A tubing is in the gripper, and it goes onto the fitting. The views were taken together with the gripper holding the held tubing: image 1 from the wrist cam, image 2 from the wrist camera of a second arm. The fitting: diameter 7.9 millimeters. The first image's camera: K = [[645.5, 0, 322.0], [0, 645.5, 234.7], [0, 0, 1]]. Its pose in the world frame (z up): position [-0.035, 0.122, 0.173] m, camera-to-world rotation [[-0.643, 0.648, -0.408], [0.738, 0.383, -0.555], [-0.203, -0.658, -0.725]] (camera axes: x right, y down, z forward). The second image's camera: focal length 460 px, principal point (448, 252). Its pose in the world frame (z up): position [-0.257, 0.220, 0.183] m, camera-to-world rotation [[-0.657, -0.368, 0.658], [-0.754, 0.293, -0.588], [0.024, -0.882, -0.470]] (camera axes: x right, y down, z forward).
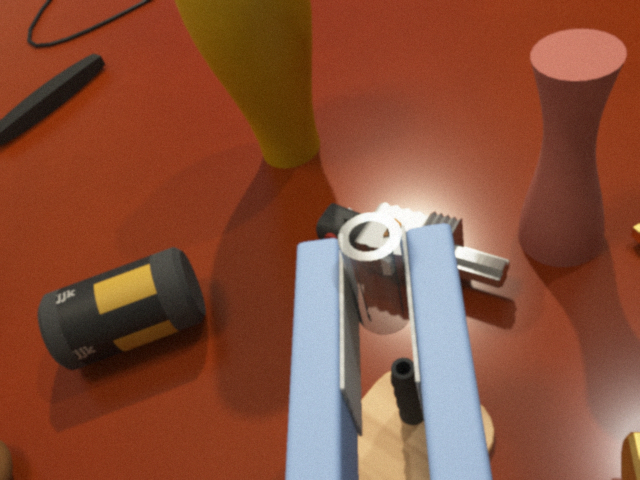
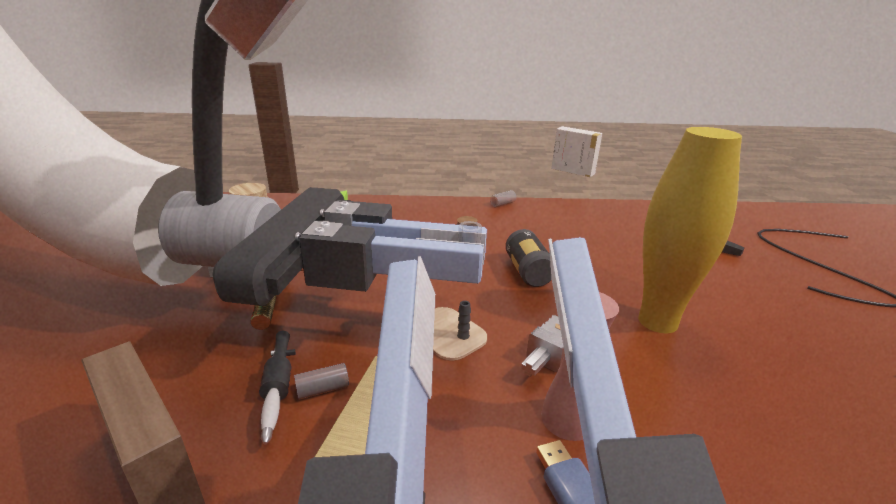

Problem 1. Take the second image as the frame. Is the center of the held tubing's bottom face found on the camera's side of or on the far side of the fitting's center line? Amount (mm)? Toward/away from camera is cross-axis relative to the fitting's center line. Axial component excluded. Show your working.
The second image: bottom at (468, 267), fitting at (465, 303)
The first image: bottom at (385, 311), fitting at (403, 368)
Let g be the gap along the axis, d the offset away from the second image's camera, and s the offset to the right in the second image
s ≈ 0.8 mm
In the second image it looks 20.8 mm out along the axis: 0.83 g + 0.56 d = 20.8
In the first image it looks -1.2 mm across the axis (right is positive): -1.0 d + 0.03 s = -1.2
Solving: g = 24.2 mm, d = 1.2 mm
Final answer: far side, 1.2 mm

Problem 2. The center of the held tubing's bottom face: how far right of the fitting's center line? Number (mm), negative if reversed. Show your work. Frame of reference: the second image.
Bottom at (468, 267), fitting at (465, 303)
Gap along the axis ≈ 24.3 mm
Pushed straight on, it lands at (466, 302)
Its miss has a component of 1.3 px right
Scale that way ≈ 1.67 px/mm
Offset = 1.3 / 1.67 = 0.8 mm
Final answer: +0.8
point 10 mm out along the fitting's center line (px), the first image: (398, 347)
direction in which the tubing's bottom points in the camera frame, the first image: [0.19, 0.66, 0.73]
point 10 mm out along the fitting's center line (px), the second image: (465, 289)
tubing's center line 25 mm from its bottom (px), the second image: (470, 228)
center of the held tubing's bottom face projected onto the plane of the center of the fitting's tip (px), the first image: (397, 366)
